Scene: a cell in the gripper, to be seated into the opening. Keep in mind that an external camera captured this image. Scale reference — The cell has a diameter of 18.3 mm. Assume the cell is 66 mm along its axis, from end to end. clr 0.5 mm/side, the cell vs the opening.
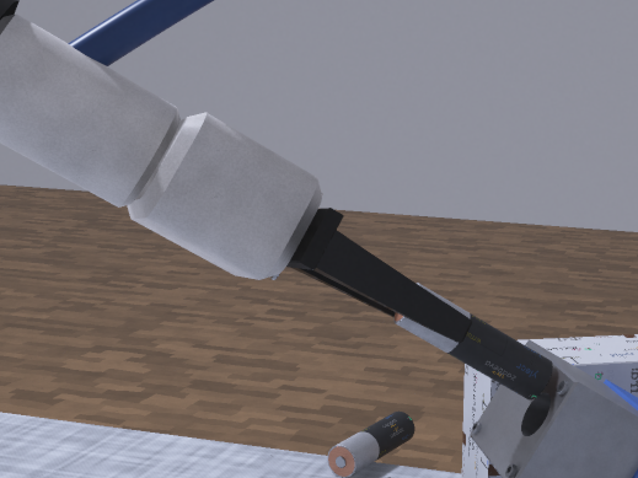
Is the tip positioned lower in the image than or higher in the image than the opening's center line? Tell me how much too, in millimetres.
12.7 mm higher
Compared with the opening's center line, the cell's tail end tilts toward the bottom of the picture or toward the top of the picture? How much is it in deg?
0.3 degrees up
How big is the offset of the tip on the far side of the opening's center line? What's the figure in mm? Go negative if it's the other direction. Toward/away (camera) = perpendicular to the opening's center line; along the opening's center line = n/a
6.5
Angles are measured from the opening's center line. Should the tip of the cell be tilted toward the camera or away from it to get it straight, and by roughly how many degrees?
Away from the camera, 2.6°
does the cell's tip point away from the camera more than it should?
no
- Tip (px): (540, 380)
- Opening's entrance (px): (535, 414)
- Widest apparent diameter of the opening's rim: 48 px
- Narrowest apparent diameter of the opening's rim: 21 px
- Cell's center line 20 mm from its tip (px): (499, 357)
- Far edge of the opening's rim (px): (527, 409)
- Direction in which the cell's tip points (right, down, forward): [0.82, 0.50, 0.27]
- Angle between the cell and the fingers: 2.8 degrees
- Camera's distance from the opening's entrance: 49.9 cm
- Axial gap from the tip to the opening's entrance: 2.6 mm
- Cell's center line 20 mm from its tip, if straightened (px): (500, 357)
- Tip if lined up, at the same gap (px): (530, 411)
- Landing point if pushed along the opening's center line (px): (545, 383)
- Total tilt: 2.7 degrees
